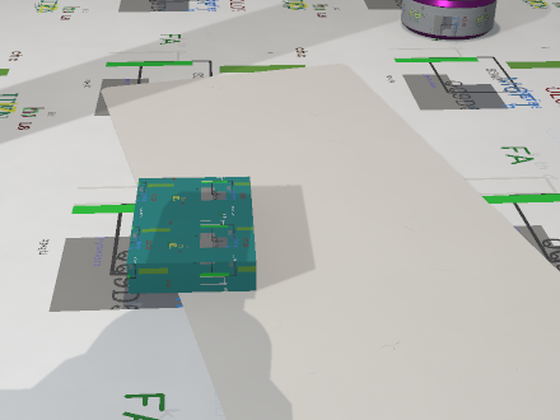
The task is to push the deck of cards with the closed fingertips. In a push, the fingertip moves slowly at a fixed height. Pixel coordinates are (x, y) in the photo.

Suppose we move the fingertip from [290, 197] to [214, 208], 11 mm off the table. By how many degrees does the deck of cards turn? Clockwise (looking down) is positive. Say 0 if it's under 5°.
-15
